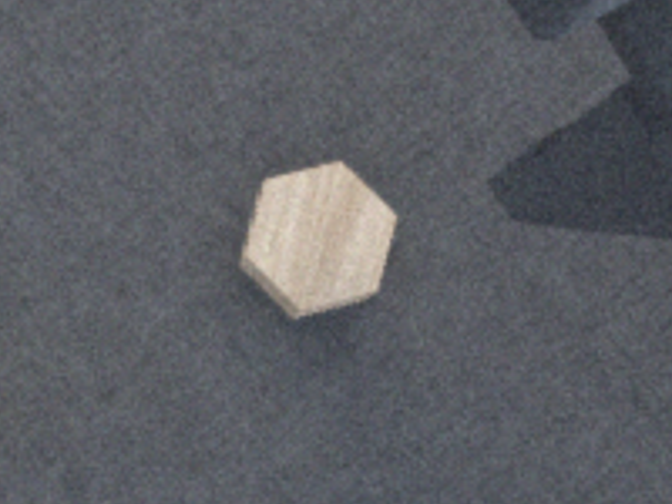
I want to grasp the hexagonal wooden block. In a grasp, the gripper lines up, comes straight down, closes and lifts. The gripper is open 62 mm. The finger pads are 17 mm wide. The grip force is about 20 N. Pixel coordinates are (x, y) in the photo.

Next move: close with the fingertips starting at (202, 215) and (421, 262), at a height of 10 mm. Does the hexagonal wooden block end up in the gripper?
Yes.
